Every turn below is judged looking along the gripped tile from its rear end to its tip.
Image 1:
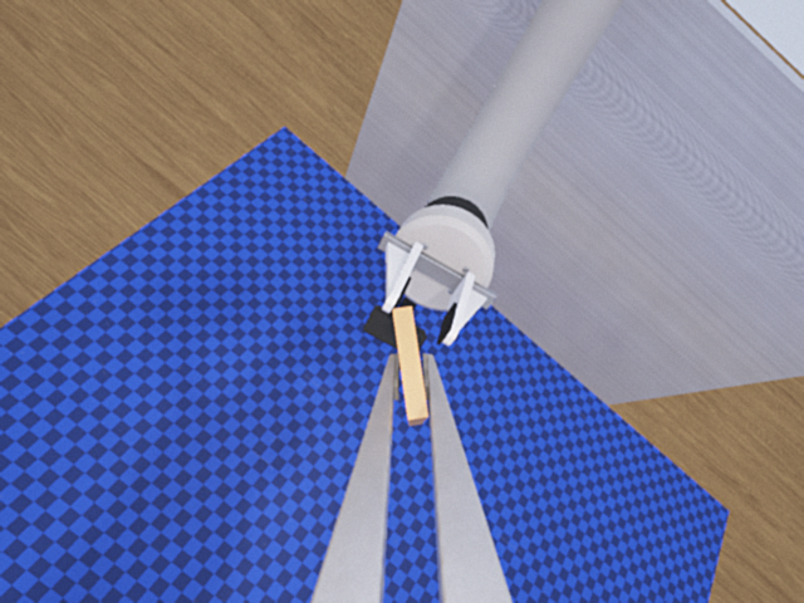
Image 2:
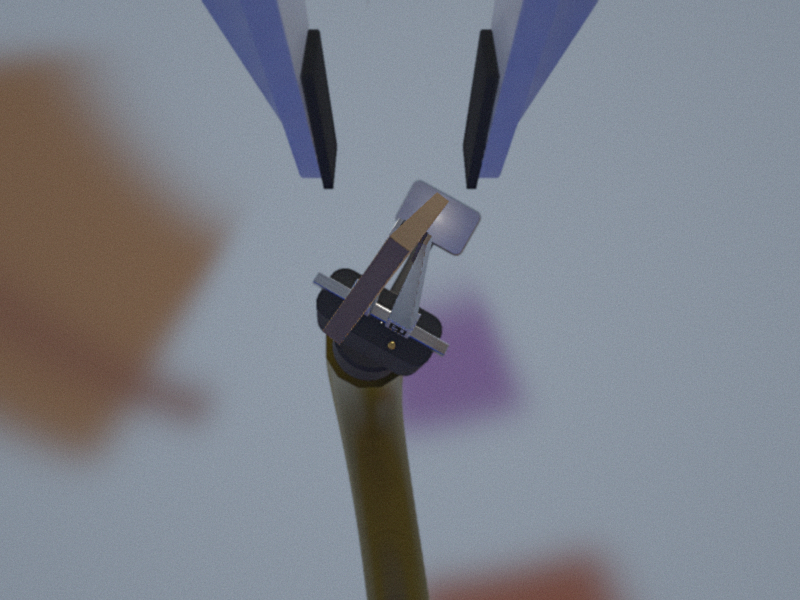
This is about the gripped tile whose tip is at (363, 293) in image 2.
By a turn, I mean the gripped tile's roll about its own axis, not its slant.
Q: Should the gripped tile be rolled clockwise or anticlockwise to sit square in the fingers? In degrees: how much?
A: clockwise, 8 deg
